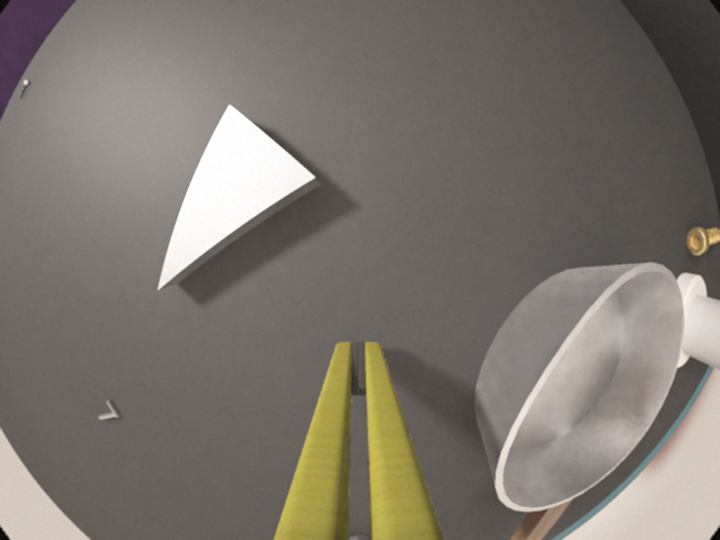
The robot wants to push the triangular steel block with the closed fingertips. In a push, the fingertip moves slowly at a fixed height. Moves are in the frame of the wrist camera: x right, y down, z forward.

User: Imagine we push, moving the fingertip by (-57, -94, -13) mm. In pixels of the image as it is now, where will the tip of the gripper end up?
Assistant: (232, 133)

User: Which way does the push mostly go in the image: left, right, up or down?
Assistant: up

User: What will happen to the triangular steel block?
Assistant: It slides, and turns counterclockwise by about 55° (seen from above).
